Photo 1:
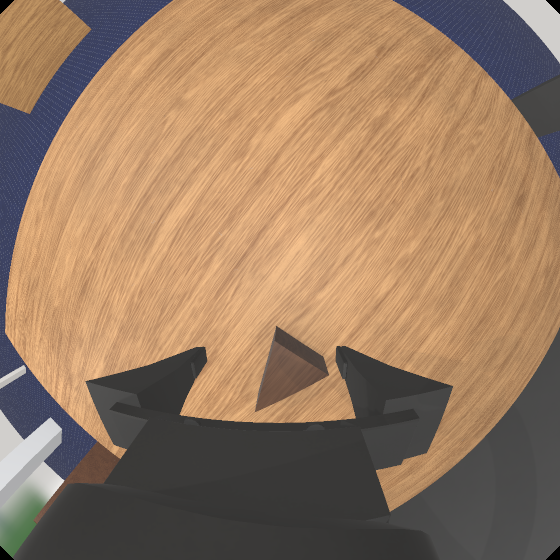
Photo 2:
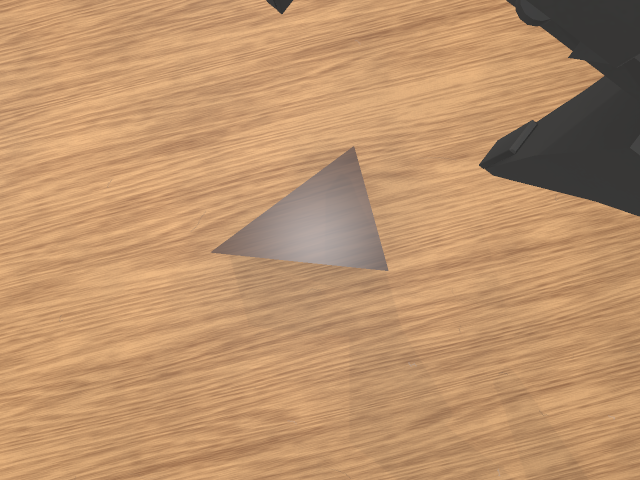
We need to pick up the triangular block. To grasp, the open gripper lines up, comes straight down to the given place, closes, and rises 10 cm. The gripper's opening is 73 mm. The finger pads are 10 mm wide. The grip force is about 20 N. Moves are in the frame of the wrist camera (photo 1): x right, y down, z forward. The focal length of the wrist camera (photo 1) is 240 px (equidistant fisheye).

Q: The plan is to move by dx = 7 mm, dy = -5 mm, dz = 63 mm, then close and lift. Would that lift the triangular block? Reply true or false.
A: false
